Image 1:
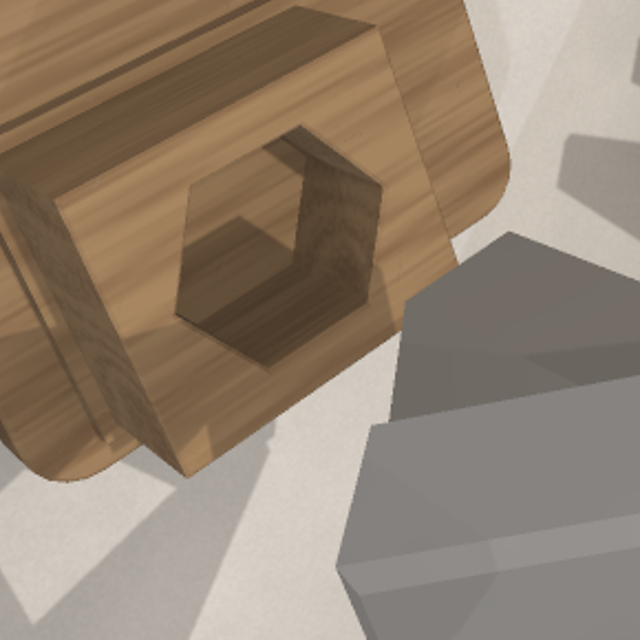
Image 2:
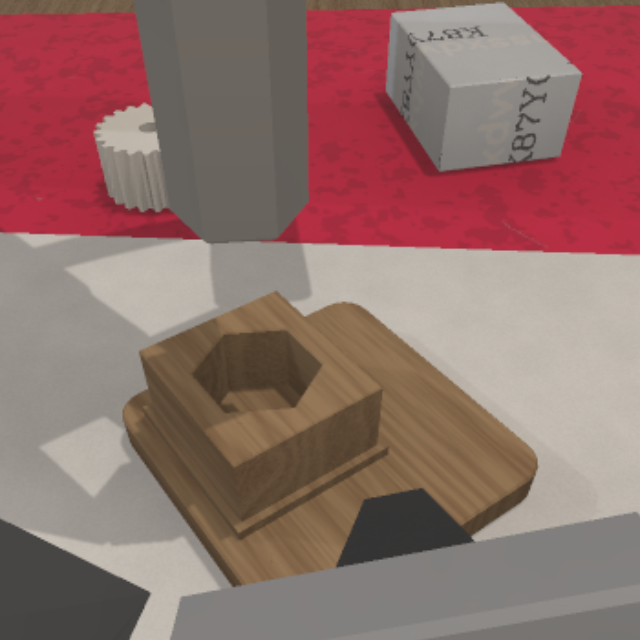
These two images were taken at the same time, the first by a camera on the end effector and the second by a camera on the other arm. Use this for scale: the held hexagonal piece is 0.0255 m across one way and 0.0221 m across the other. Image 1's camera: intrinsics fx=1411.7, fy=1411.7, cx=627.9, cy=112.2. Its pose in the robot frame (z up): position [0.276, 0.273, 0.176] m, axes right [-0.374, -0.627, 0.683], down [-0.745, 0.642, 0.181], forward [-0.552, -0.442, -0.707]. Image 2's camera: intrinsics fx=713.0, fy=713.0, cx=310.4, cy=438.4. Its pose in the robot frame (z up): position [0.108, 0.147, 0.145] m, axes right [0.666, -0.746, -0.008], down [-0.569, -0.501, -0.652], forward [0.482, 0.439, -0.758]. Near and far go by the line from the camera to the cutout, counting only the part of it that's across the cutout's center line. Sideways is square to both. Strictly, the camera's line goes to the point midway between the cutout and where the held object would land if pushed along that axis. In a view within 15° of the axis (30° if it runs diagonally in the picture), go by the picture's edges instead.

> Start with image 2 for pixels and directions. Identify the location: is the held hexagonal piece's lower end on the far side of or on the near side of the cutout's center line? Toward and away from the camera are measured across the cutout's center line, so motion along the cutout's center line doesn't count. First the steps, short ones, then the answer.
Image 2: tip at (240, 211), cutout at (257, 367)
Image 1: tip at (482, 354), cutout at (286, 248)
Let g be the gap along the axis, d the offset away from image 2's camera, and s the offset to the right in image 2
s ≈ -0.6 mm
In image 2 it looks 29.0 mm out along the axis: 0.73 g + 0.69 d = 29.0
In image 1 it looks 21.5 mm out along the axis: 0.56 g - 0.75 d - 0.35 s = 21.5
Solving: g = 39.0 mm, d = 0.7 mm
So: Far side
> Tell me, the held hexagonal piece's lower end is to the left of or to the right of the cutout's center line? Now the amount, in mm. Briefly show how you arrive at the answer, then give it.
Tip at (240, 211), cutout at (257, 367)
Gap along the axis ≈ 39.2 mm
Pushed straight in, it lands at (254, 365)
Its miss has a component of 2.5 px left
Scale that way ≈ 4.42 px/mm
Offset = 2.5 / 4.42 = 0.6 mm
So: 0.6 mm left
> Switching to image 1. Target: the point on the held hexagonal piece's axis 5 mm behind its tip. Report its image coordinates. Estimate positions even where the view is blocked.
(514, 370)
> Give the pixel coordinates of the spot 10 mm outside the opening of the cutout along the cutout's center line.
(331, 270)
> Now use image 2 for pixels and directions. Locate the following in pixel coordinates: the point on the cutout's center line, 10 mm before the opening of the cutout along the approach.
(254, 334)
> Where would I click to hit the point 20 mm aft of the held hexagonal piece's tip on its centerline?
(230, 102)
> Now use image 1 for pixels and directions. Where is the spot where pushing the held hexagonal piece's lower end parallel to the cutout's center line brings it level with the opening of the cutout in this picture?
(279, 253)
